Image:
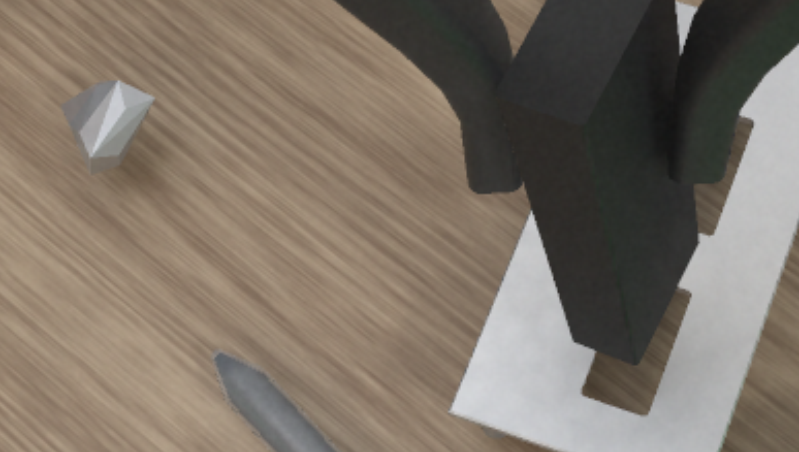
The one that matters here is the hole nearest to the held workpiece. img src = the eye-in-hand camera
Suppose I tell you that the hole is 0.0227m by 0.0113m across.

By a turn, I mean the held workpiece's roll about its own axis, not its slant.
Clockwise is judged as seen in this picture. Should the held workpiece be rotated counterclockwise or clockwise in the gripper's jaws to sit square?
Counterclockwise
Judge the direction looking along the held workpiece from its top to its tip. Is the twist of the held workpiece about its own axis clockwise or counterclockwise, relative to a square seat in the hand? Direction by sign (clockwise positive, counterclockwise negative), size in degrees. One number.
28
